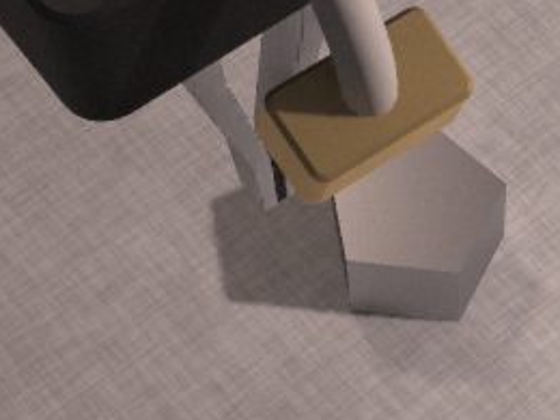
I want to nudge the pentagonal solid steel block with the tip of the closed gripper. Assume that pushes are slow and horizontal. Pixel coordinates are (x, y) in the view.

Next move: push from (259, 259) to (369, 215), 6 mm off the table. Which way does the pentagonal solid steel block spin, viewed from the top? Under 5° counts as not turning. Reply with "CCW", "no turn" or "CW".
CW
